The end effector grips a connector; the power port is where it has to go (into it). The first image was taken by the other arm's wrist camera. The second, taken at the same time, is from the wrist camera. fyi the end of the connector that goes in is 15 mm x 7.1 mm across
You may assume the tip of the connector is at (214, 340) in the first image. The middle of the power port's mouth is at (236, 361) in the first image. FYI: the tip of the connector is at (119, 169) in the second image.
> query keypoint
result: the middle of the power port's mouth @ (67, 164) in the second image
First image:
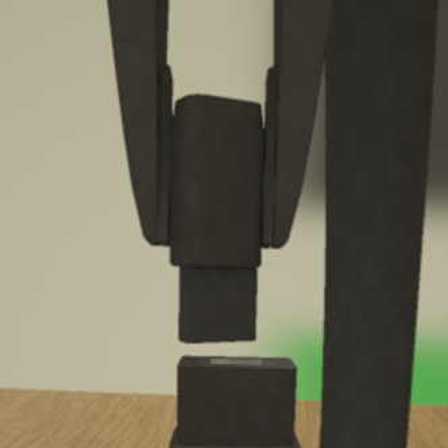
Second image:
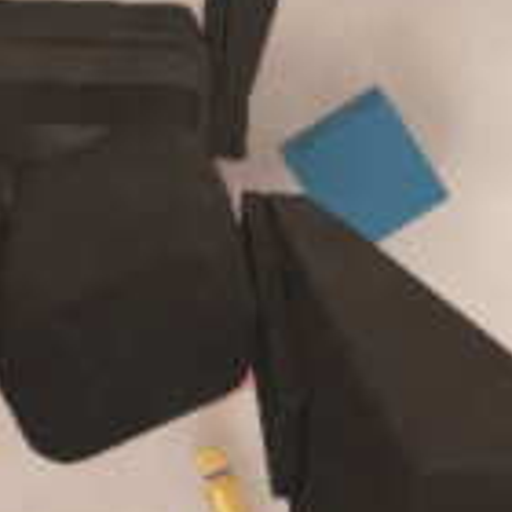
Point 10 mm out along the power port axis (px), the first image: (237, 311)
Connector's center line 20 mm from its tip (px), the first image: (216, 237)
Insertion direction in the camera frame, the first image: [-0.02, 0.98, 0.18]
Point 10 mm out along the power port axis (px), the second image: (65, 196)
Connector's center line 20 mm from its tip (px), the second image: (120, 239)
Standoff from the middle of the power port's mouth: 4 mm
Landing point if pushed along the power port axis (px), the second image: (119, 156)
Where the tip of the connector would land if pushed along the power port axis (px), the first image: (214, 361)
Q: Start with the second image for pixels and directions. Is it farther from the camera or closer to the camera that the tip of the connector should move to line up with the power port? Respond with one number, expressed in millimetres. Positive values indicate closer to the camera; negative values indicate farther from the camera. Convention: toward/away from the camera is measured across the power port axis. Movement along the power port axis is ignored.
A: -1
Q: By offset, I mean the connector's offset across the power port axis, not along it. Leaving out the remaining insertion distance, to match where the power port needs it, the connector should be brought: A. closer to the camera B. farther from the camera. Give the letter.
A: B
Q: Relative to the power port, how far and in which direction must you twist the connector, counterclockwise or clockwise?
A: Twist it 27.8° clockwise.
